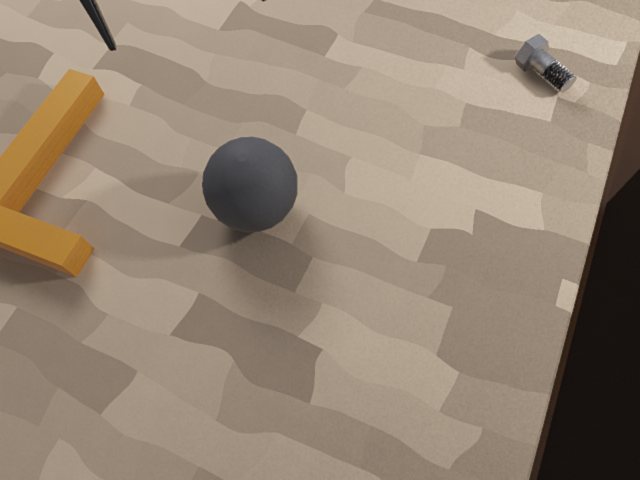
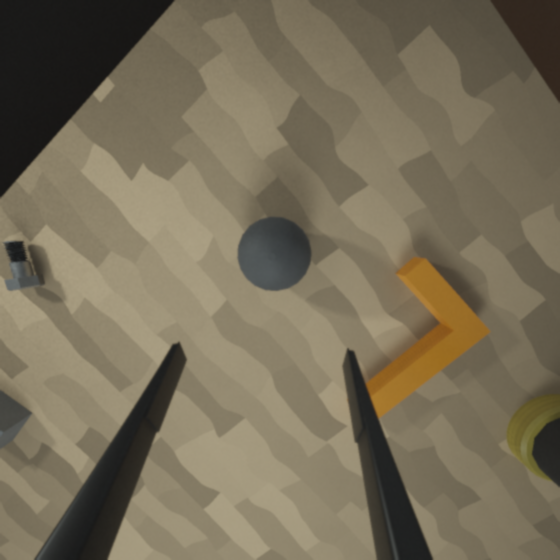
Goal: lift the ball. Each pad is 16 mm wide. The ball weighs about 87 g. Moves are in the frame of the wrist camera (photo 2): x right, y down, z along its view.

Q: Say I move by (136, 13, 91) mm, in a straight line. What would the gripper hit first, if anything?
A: Nothing

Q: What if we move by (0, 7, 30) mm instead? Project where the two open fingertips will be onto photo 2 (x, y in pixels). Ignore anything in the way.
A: (202, 348) and (331, 353)

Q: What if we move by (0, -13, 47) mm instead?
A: (209, 312) and (326, 316)
